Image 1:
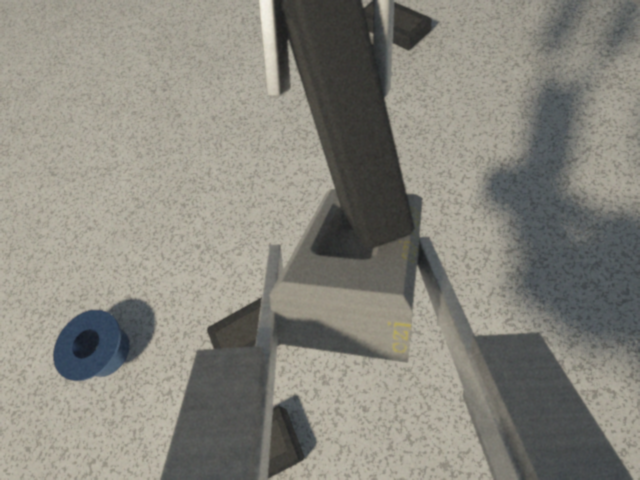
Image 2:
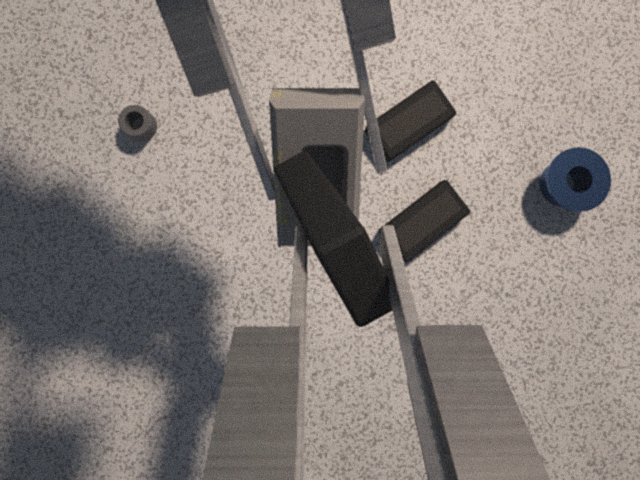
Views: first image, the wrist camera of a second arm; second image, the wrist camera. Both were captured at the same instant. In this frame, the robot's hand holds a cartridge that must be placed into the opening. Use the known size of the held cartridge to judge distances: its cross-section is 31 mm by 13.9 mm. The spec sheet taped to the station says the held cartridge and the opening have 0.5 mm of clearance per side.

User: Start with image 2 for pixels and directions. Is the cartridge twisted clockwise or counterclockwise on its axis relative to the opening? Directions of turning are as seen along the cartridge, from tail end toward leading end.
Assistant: Counterclockwise
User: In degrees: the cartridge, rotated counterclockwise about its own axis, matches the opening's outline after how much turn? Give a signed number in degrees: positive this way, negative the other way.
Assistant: -24
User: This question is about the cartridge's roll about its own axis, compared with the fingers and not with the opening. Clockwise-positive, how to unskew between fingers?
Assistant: +25°
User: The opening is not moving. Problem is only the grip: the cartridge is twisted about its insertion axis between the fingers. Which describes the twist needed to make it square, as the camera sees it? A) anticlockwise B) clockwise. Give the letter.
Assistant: B
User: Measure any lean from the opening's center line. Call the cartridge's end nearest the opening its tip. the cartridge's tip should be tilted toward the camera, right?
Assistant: yes
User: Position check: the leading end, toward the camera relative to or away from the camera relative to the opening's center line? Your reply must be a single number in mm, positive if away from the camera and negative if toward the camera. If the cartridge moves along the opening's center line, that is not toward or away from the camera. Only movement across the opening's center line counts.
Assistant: +0.2
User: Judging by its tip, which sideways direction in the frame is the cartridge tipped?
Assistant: Left
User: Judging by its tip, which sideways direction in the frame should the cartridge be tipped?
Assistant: Right
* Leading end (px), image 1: (375, 220)
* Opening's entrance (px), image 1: (352, 226)
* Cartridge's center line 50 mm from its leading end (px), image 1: (324, 37)
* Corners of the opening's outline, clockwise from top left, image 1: (337, 201), (384, 204), (370, 257), (313, 252)
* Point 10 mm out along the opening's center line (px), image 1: (352, 194)
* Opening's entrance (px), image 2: (323, 188)
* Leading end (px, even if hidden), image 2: (306, 191)
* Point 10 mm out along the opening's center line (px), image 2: (324, 200)
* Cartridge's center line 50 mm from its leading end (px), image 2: (348, 261)
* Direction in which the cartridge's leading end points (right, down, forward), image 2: [-0.26, -0.48, 0.84]
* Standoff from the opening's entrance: 2.4 mm
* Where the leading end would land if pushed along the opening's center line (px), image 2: (306, 188)
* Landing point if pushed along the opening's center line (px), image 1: (375, 227)
